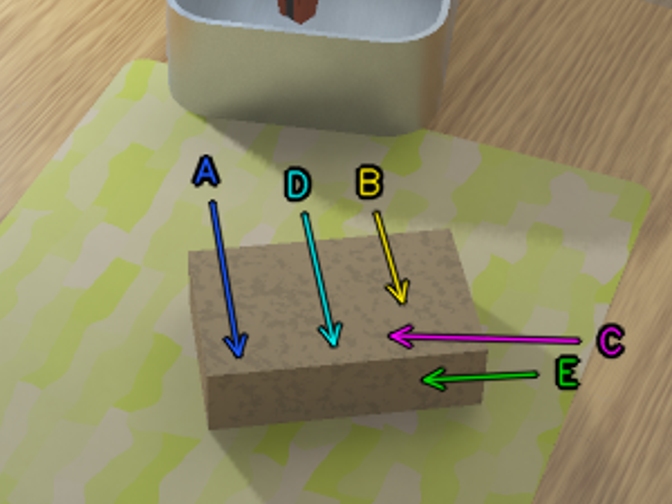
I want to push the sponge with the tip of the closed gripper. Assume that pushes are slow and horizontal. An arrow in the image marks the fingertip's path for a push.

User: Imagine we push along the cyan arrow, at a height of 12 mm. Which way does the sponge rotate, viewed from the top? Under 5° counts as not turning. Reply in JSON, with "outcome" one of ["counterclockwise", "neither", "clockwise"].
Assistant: {"outcome": "neither"}
